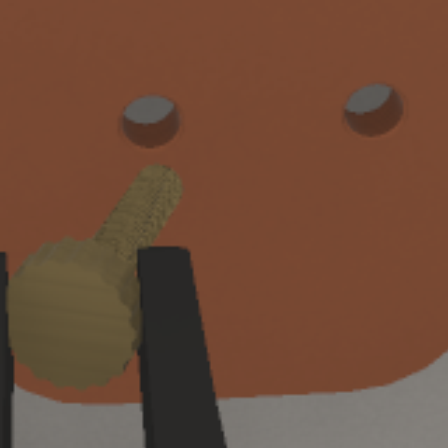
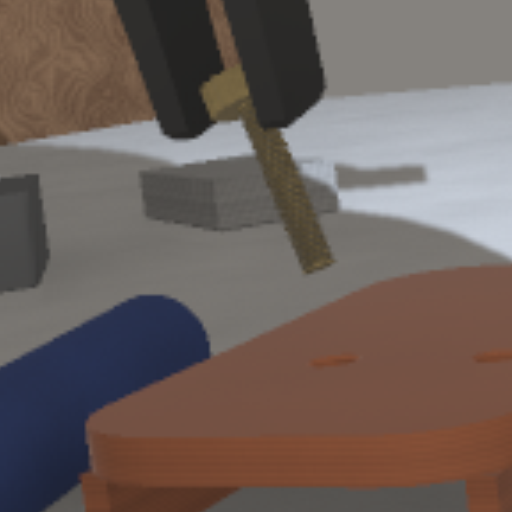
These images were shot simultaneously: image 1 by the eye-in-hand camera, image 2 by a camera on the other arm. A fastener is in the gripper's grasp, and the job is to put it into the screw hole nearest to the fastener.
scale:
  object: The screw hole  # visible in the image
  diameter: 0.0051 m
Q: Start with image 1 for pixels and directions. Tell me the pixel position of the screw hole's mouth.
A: [151, 124]
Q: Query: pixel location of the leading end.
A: [159, 185]
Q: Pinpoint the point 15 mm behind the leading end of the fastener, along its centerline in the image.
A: [103, 270]
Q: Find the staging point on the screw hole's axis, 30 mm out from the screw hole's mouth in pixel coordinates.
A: [190, 335]
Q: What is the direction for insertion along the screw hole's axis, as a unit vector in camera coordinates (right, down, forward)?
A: [-0.03, -0.44, 0.90]
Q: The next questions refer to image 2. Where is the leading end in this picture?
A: [319, 268]
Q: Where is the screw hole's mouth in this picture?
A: [333, 360]
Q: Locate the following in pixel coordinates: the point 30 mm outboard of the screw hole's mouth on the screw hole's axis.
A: [298, 87]
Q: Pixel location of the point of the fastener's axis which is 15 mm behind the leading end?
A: [268, 143]
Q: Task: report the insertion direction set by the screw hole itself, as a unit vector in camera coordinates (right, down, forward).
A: [0.12, 0.99, 0.09]
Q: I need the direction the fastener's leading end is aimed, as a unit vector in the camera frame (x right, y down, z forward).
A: [0.38, 0.91, -0.17]
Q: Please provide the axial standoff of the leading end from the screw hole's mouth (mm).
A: 10
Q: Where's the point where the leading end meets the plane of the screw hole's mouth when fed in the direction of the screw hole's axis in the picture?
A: [331, 360]
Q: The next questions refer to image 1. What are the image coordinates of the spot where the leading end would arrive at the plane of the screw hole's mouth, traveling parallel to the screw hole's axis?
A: [148, 124]
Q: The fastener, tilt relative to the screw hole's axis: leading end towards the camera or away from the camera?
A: away
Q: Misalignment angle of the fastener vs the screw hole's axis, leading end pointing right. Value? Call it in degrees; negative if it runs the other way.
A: +19
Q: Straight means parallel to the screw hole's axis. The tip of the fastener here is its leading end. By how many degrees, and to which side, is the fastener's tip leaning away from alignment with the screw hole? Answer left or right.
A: 19 degrees, right
